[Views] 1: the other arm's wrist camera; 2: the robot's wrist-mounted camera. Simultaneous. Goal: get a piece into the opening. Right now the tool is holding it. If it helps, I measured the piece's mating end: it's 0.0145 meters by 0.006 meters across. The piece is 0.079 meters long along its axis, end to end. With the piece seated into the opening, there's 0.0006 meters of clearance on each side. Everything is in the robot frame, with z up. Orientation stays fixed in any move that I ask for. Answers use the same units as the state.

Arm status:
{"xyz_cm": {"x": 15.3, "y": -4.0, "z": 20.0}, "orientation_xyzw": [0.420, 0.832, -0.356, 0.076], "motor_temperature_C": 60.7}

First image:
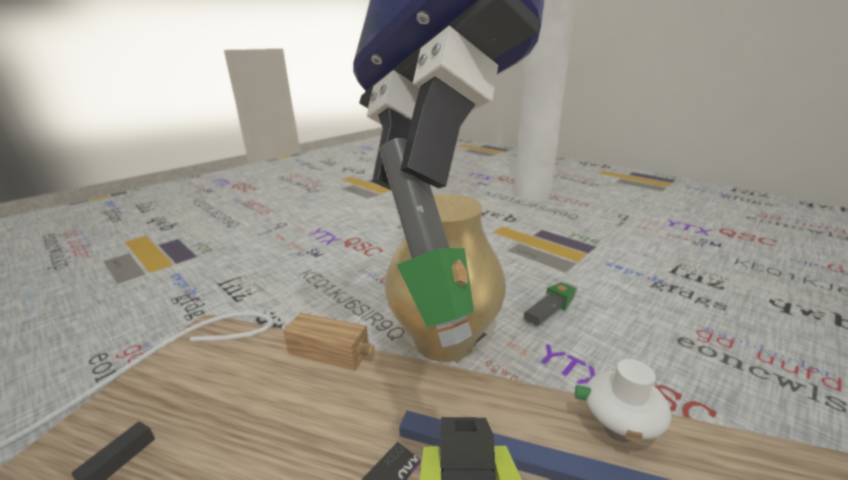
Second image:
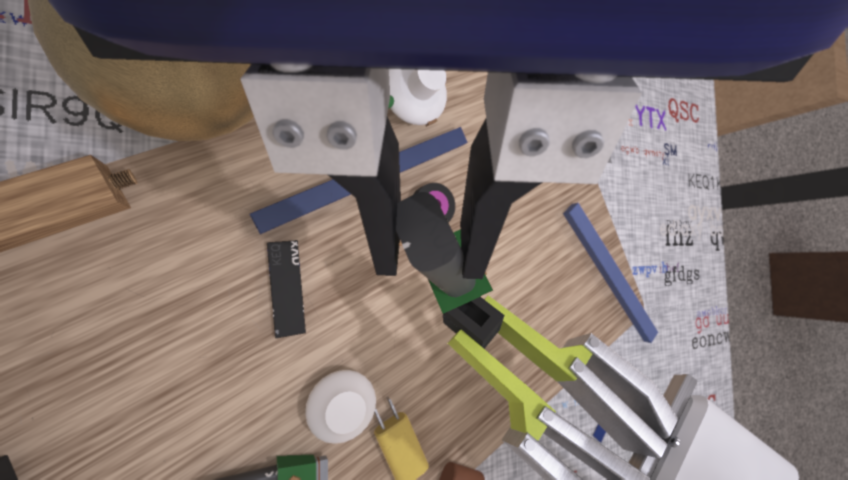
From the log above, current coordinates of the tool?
{"x": 15.3, "y": -4.0, "z": 20.0}
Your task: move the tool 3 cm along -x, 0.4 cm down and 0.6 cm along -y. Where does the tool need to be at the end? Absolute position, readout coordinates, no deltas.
{"x": 12.3, "y": -4.6, "z": 19.6}
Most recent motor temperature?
60.7 C
